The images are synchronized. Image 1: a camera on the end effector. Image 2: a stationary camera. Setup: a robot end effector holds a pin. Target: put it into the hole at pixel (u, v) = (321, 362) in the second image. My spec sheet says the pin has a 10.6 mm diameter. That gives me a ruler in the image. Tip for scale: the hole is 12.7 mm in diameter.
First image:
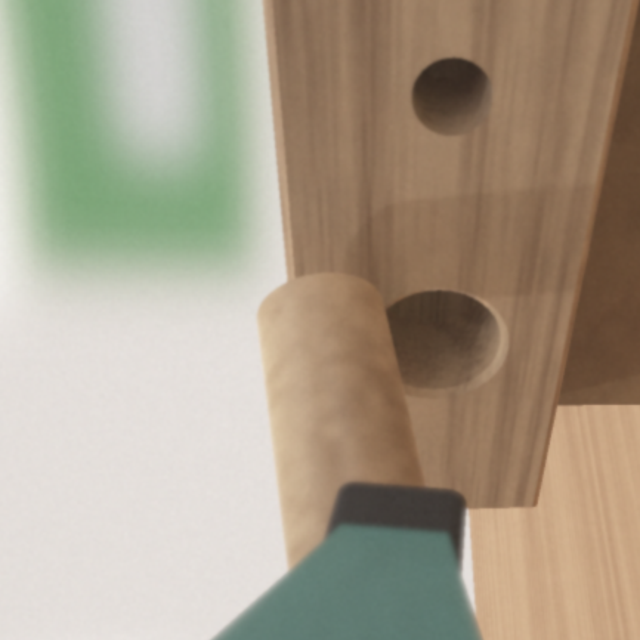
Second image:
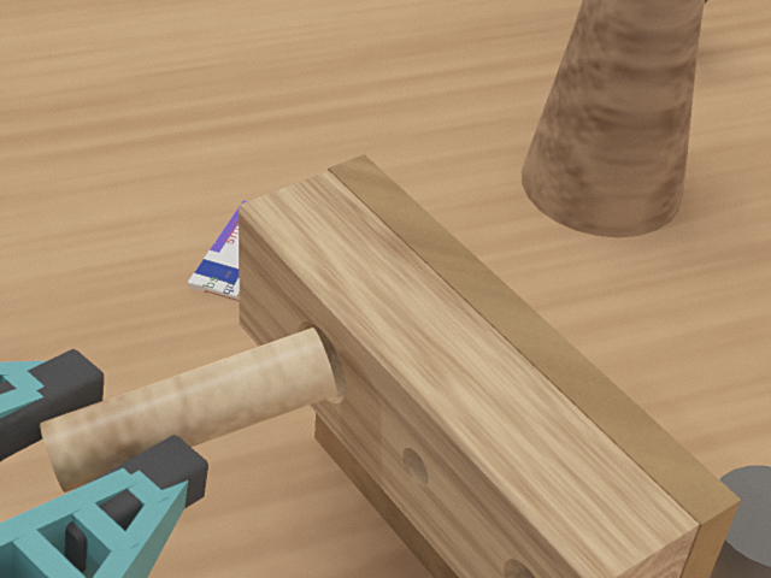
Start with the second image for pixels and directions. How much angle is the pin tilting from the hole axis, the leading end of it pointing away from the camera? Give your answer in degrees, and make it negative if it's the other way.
-17
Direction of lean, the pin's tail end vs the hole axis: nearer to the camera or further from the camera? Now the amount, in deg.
17° further
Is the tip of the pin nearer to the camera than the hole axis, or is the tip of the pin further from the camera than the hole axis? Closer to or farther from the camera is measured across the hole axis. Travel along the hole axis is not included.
Nearer
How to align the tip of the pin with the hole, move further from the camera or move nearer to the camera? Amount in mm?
13.2 mm further
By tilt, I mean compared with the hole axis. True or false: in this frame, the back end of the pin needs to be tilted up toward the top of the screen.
False
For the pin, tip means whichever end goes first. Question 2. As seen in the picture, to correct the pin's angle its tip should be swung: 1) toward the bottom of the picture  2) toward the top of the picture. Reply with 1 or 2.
2
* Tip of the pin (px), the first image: [320, 313]
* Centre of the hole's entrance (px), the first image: [436, 346]
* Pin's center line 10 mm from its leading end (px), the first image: [339, 415]
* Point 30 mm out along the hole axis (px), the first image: [461, 629]
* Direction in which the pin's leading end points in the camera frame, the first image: [-0.24, -0.81, 0.54]
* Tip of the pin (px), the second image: [324, 361]
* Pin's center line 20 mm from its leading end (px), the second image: [195, 407]
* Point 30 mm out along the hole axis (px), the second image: [152, 440]
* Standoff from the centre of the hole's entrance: 5.3 mm
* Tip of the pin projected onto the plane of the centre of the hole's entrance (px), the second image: [353, 347]
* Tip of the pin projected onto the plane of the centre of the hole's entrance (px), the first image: [324, 277]
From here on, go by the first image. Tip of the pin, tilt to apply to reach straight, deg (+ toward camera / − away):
-15°
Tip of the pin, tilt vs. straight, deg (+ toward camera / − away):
15°
